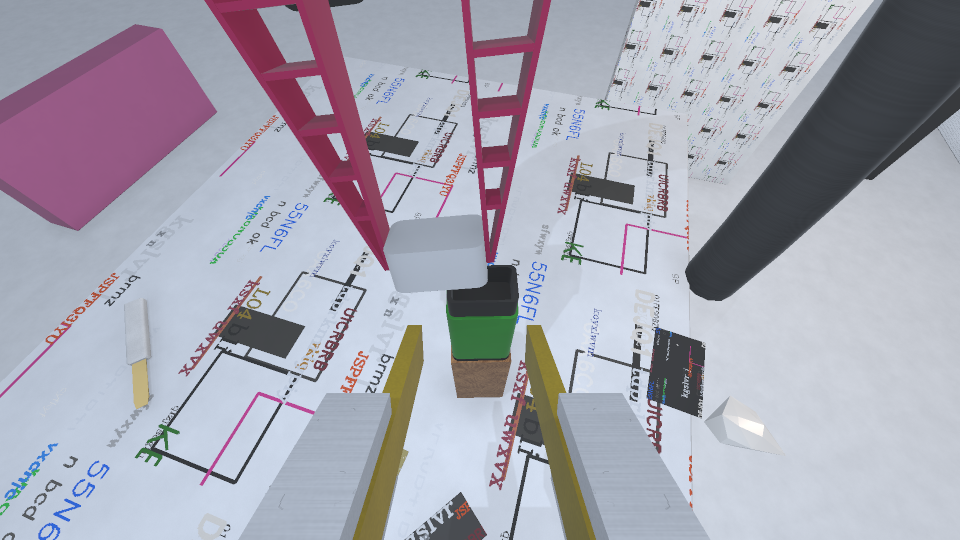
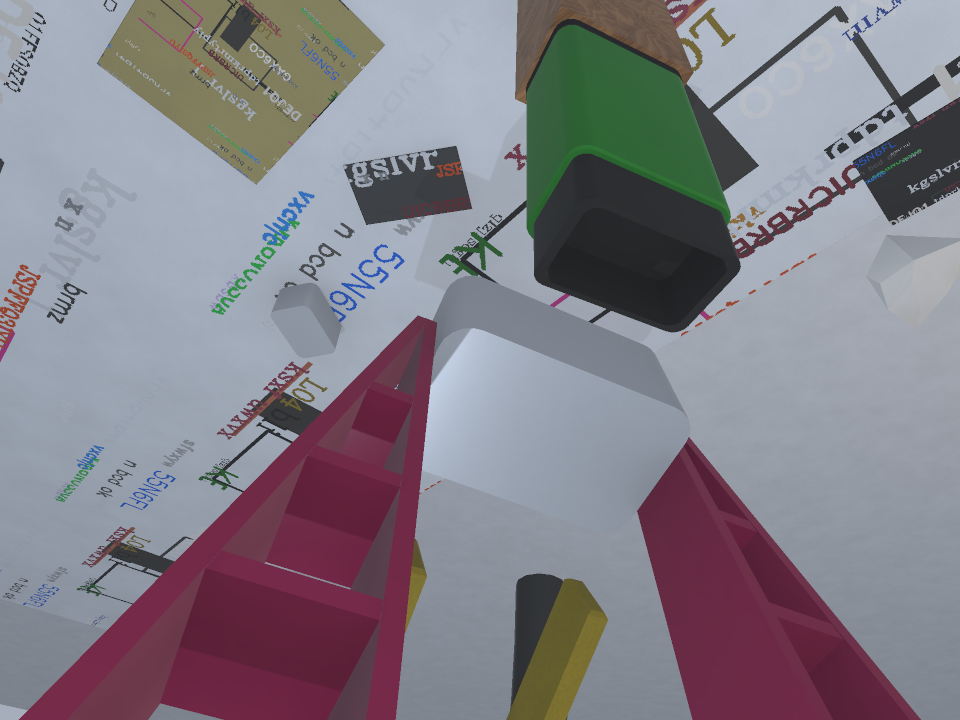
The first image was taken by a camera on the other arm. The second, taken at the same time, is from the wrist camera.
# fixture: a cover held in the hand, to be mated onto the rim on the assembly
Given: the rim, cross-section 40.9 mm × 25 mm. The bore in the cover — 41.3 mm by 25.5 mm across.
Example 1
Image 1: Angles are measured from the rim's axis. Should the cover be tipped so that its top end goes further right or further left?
right
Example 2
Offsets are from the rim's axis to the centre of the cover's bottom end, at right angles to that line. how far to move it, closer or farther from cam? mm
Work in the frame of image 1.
farther, 10.0 mm
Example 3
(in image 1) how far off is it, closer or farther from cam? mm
closer, 10.0 mm
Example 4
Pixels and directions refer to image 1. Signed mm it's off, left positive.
20.8 mm
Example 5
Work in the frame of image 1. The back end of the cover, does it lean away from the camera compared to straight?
Yes
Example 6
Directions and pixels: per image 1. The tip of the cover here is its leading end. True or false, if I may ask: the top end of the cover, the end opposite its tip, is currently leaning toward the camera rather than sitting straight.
False
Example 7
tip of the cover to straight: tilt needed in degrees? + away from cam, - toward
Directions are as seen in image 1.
+18.6°
